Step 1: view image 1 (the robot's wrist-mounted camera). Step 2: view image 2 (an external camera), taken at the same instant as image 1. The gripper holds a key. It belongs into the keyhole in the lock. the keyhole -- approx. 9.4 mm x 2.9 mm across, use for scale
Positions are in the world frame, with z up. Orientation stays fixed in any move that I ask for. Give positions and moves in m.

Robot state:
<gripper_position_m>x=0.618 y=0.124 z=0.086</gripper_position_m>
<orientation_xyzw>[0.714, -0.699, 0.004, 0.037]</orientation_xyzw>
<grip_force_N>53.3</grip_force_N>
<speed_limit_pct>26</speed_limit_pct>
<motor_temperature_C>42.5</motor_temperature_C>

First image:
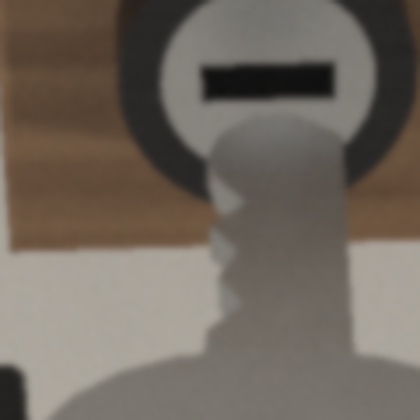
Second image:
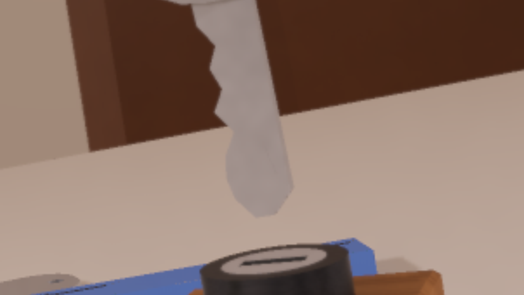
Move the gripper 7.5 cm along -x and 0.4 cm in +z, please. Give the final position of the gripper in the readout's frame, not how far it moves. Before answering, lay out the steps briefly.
Now at x=0.618 y=0.124 z=0.086
Move by x=-0.075 y=0.000 z=0.004
x: 0.618 - 0.075 = 0.543
y: 0.124 + 0.000 = 0.124
z: 0.086 + 0.004 = 0.090
Final answer: x=0.543 y=0.124 z=0.090

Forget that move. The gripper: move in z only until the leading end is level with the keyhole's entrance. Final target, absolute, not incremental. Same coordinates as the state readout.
x=0.618 y=0.124 z=0.080
